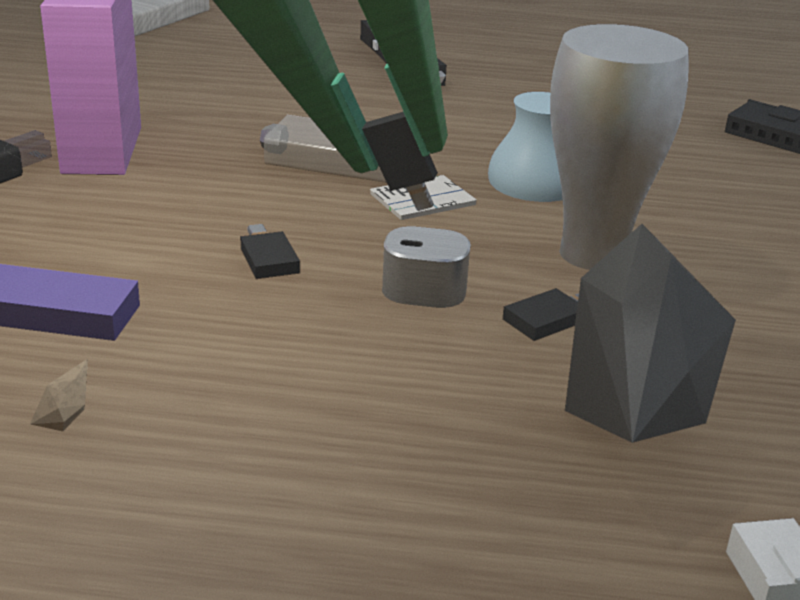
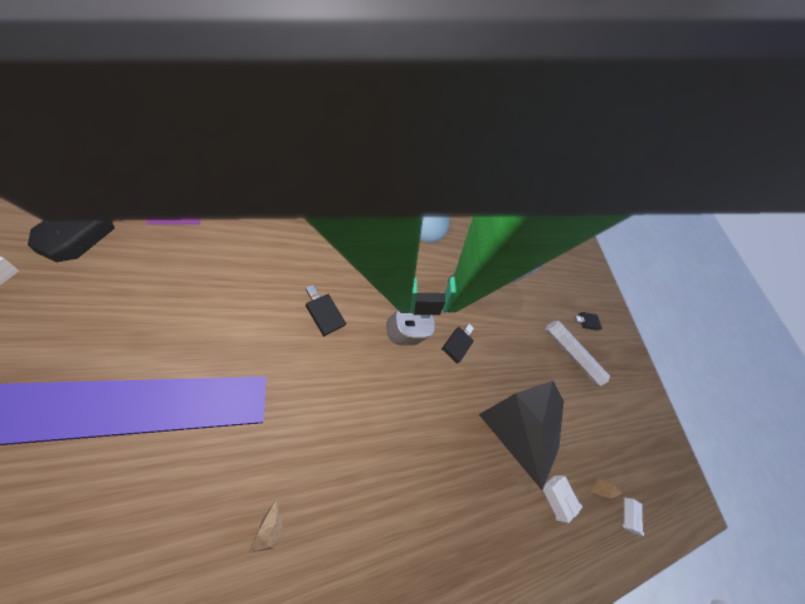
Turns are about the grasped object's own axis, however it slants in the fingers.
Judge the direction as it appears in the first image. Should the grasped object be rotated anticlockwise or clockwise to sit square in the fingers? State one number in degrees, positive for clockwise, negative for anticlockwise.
-2
